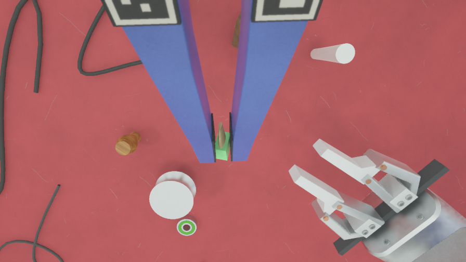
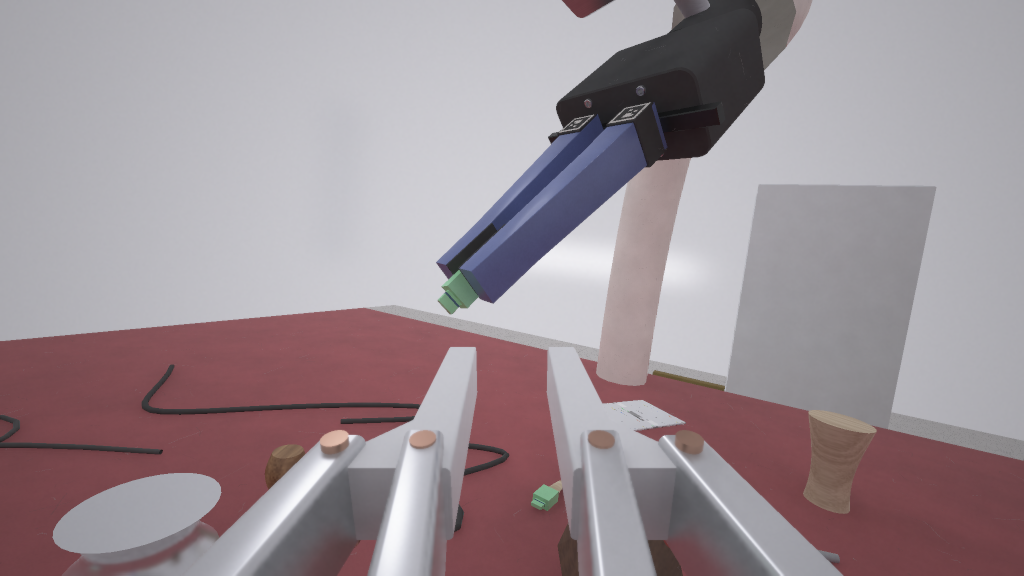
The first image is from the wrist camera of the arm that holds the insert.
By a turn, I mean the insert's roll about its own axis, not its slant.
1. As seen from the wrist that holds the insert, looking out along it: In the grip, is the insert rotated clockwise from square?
yes

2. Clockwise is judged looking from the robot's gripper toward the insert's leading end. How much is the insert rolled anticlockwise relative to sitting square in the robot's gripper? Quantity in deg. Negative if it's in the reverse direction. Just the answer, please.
-15

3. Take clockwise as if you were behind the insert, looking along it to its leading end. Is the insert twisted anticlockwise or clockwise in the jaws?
clockwise
